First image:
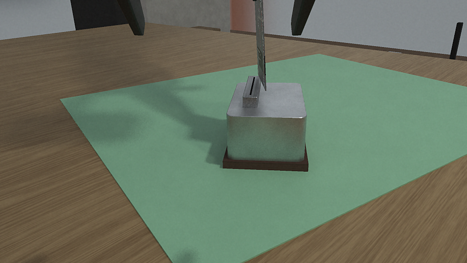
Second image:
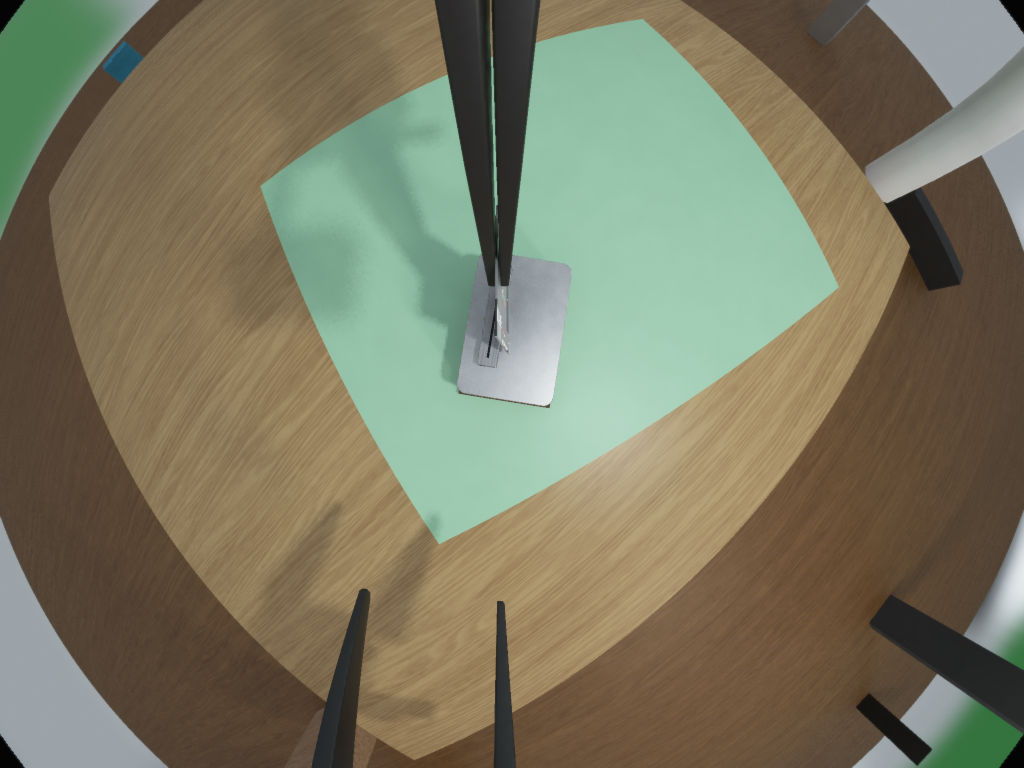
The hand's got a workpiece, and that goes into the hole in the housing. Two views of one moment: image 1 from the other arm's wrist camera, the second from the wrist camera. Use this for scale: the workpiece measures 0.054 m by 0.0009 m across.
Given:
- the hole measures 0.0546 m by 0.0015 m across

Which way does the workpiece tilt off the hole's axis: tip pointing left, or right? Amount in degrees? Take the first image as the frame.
Right, 3°
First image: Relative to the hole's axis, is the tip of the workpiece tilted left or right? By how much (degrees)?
Right, 3°
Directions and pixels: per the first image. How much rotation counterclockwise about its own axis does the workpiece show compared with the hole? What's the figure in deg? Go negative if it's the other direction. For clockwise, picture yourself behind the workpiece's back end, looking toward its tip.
9
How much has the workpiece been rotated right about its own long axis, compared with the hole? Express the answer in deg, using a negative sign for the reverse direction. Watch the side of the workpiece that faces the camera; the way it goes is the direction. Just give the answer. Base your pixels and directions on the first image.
9
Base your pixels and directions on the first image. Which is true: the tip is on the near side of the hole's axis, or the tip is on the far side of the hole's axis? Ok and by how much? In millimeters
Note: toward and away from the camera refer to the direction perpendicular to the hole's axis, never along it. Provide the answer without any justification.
Far side, 3 mm
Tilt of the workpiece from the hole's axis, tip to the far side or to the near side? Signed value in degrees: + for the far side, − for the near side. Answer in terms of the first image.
-1
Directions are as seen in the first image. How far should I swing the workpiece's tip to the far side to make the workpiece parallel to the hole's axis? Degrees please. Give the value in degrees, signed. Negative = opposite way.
1
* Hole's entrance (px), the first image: (252, 85)
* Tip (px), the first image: (261, 82)
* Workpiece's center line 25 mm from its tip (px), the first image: (260, 53)
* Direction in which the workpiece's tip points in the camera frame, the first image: [0.07, 0.92, 0.38]
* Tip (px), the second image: (508, 310)
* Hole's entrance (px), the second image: (494, 313)
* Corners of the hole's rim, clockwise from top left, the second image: (500, 272), (503, 272), (489, 356), (486, 356)
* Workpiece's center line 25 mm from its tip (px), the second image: (506, 301)
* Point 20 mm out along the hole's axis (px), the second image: (493, 307)
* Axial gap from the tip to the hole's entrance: 2 mm
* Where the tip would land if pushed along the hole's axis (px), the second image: (508, 310)
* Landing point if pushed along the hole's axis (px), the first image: (261, 84)
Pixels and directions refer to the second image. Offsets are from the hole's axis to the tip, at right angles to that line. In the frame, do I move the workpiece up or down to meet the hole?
down
